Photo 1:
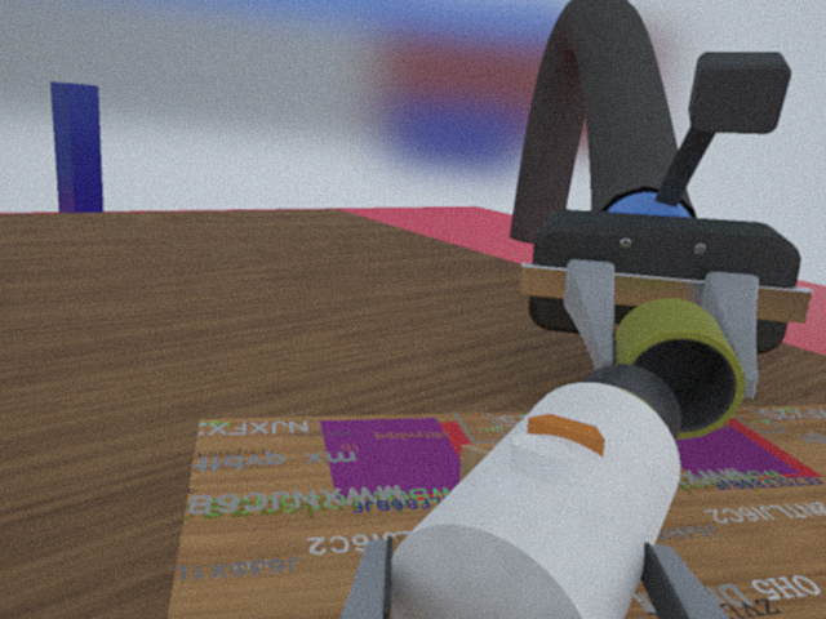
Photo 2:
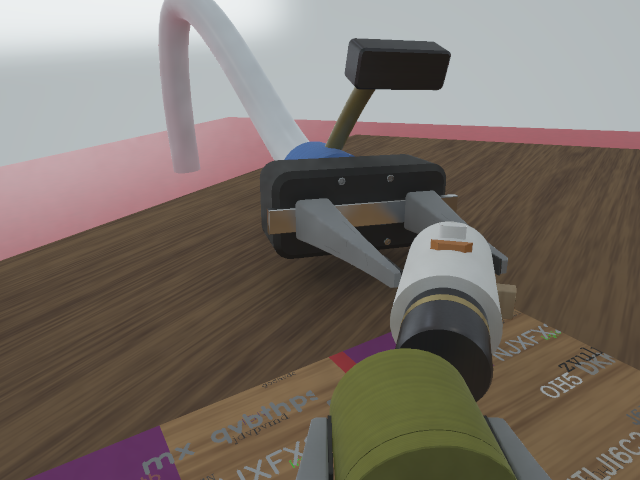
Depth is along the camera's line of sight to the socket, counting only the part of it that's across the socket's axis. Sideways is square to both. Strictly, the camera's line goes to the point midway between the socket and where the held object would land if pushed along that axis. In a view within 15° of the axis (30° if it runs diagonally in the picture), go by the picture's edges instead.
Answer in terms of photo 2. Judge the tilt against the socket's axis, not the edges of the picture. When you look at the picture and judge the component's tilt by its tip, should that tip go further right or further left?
The tip should go further right.

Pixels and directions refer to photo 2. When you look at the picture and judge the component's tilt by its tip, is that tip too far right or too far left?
The tip is too far left.

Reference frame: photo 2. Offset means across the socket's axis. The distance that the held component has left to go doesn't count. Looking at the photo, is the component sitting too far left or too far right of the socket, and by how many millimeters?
Too far right, 15.5 mm

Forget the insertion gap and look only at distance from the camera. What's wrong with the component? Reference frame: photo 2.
Too far from the camera.

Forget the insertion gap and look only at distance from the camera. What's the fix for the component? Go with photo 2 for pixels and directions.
Move it toward the camera.
